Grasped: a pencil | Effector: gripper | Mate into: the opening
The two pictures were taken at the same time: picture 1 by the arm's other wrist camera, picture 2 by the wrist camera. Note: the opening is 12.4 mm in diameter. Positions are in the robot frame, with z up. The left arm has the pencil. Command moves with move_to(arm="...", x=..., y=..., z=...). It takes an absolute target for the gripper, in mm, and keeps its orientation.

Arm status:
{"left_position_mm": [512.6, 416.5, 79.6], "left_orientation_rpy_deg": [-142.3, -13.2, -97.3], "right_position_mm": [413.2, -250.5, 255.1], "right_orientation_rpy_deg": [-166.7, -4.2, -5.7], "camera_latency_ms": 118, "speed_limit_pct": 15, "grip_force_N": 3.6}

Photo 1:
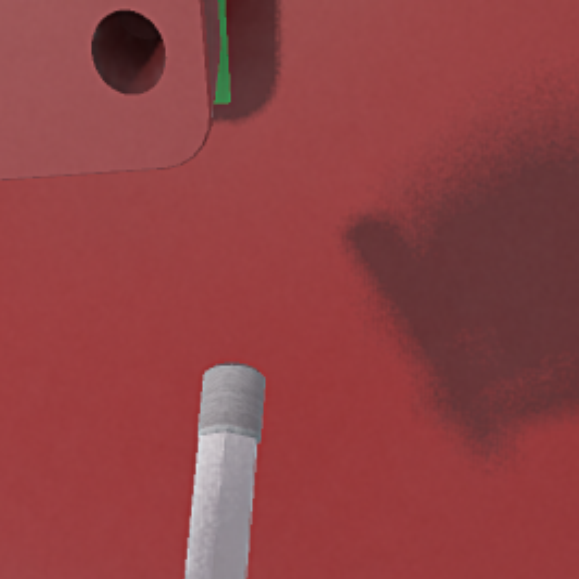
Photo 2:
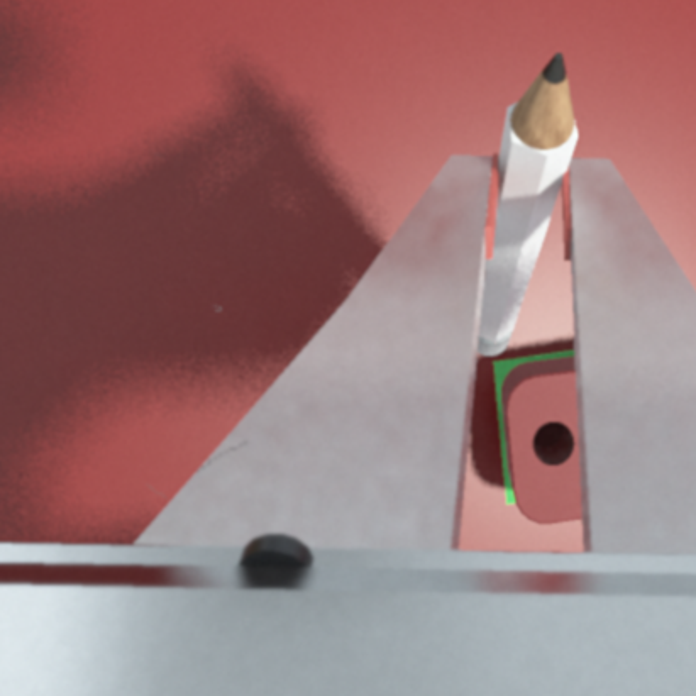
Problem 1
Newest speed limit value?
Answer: 15%

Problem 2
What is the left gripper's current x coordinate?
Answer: 512.6 mm

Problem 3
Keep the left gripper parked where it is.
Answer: move_to(arm="left", x=512.6, y=416.5, z=79.6)
